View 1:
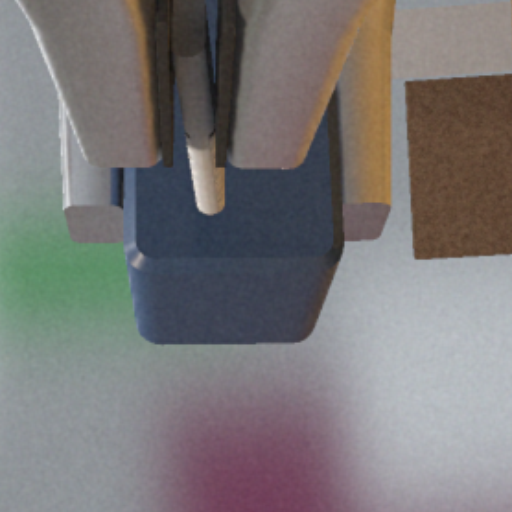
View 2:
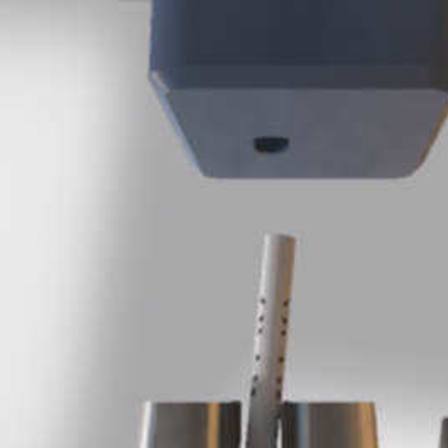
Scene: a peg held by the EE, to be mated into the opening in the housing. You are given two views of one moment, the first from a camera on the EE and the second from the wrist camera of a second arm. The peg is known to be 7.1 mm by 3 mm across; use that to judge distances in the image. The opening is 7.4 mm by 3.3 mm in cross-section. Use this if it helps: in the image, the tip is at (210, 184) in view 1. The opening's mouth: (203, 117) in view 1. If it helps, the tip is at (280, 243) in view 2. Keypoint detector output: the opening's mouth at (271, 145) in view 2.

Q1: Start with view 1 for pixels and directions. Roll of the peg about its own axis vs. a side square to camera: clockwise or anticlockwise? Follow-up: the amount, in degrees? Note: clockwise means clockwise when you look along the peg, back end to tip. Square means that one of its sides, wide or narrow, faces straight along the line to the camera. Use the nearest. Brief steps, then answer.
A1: Across its tip, its midline runs from (197, 184) to (224, 184)
Square to the camera, that would run from (197, 186) to (224, 182)
So it's rolled about 8° clockwise
So: 8 degrees clockwise

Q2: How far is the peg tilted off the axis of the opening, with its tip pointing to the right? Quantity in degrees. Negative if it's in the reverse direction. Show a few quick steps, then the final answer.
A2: Tip at (210, 184)
20 mm back along its center line: (196, 80)
If it were straight, that would be at (214, 103)
The difference has a component of 19.2 px to the left
At about 11.03 px/mm, that's 19.2 / 11.03 = 1.7 mm
Its back end leans asin(1.7 / 20) = 5° that way, so its tip points to the right
So: 5

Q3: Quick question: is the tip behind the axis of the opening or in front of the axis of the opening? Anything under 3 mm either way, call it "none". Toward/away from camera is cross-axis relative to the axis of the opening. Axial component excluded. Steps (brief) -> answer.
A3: View 1: tip at (210, 184), opening at (203, 117)
View 2: tip at (280, 243), opening at (271, 145)
Let g be the gap along the axis, d the offset away from view 1's camera, and s the offset to the right in view 1
s ≈ 1.1 mm
In view 1 it looks -7.0 mm out along the axis: 0.42 g + 0.91 d - 0.01 s = -7.0
In view 2 it looks 9.7 mm out along the axis: 0.98 g - 0.21 d = 9.7
Solving: g = 7.5 mm, d = -11.1 mm
So: In front

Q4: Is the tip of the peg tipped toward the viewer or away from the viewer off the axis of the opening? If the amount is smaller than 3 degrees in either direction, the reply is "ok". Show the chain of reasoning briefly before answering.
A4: Tip at (210, 184)
20 mm back along its center line: (196, 80)
If it were straight, that would be at (214, 103)
The difference has a component of 22.5 px away from the viewer
At about 9.96 px/mm, that's 22.5 / 9.96 = 2.3 mm
Its back end leans asin(2.3 / 20) = 7° that way, so its tip points toward the viewer
So: Toward

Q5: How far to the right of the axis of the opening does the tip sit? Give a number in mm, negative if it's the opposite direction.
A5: 1.1

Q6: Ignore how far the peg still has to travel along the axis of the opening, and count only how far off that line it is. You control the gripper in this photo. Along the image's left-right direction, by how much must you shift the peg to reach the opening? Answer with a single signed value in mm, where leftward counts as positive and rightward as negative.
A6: +1.1 mm

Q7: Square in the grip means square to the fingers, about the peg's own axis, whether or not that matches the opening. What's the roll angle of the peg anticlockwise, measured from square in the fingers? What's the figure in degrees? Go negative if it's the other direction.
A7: 0

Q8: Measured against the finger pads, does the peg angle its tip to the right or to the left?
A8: Right

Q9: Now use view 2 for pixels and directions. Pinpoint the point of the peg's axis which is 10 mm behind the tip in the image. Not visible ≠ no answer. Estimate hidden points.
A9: (271, 346)

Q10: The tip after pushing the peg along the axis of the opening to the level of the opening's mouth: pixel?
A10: (281, 168)

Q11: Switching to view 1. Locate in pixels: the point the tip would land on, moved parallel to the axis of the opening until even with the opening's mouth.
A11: (209, 209)

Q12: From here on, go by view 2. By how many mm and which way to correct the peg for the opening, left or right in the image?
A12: 0.9 mm left

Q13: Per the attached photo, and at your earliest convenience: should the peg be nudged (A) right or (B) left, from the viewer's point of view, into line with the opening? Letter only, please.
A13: B
